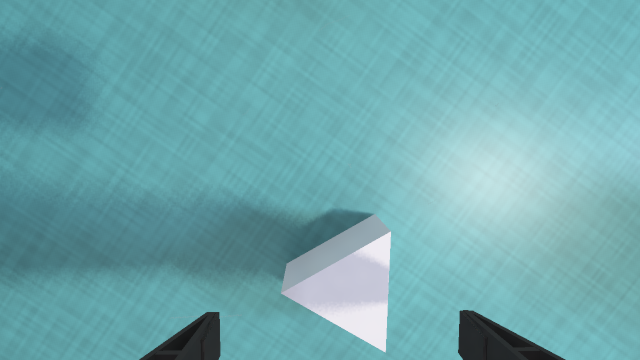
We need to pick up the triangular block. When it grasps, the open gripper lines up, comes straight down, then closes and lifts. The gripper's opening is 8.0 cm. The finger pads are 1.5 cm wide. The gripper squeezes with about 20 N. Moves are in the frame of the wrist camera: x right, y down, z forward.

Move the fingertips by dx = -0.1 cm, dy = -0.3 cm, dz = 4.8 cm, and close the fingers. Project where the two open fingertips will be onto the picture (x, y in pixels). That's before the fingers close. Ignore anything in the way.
[245, 285] and [418, 284]

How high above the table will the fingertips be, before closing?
3.0 cm

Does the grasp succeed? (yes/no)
yes
